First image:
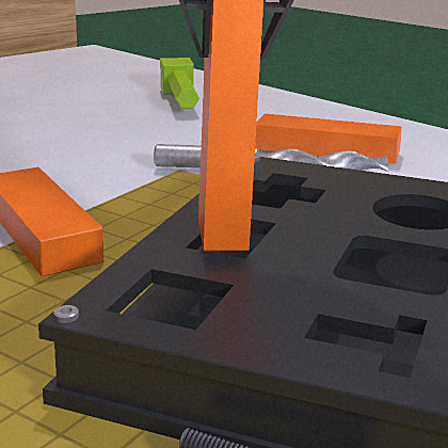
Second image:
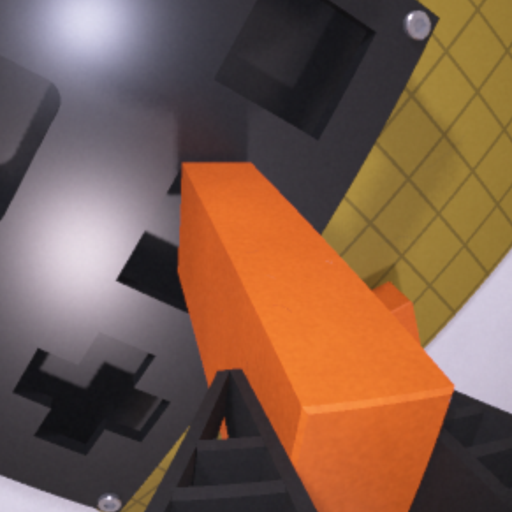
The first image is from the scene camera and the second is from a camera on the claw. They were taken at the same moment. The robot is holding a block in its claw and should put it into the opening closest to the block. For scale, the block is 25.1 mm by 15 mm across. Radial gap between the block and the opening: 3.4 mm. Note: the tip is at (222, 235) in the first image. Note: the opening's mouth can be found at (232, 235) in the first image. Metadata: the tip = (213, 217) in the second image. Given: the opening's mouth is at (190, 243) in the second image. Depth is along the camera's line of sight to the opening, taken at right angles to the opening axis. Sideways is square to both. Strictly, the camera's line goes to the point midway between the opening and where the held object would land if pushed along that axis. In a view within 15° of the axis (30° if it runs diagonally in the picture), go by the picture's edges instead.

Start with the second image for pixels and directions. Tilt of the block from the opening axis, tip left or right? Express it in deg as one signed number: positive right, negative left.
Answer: 2
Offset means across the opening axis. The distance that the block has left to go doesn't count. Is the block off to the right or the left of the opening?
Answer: It's off to the right.
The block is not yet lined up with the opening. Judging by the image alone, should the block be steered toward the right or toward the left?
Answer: Toward the left
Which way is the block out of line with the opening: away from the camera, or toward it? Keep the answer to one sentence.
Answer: It is out of line toward the camera.
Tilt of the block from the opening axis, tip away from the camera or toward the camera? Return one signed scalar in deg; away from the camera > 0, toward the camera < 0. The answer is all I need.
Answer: 1
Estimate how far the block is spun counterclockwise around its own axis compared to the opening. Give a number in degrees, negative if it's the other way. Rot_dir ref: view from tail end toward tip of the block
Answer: 28
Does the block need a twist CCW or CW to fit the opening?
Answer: It needs a 28° twist CW.
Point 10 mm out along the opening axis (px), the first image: (232, 208)
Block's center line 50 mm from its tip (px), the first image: (229, 94)
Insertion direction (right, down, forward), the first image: [-0.03, 0.96, 0.28]
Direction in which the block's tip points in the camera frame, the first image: [-0.06, 0.96, 0.28]
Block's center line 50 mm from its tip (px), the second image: (273, 334)
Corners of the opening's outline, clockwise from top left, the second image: (184, 161), (266, 204), (195, 316), (115, 280)
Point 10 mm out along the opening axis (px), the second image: (198, 260)
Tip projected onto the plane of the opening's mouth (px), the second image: (210, 213)
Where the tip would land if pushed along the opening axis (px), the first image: (222, 243)
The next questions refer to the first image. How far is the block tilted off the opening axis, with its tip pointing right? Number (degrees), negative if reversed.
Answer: -2
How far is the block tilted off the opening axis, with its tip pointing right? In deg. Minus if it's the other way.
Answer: -2
